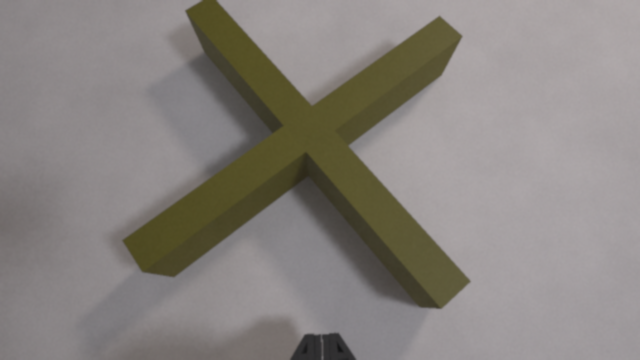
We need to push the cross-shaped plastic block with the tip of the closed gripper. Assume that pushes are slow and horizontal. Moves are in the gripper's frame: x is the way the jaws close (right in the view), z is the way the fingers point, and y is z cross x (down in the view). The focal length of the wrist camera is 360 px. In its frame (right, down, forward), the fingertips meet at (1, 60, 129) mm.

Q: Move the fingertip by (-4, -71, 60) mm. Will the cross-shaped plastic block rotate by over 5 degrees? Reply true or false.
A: false
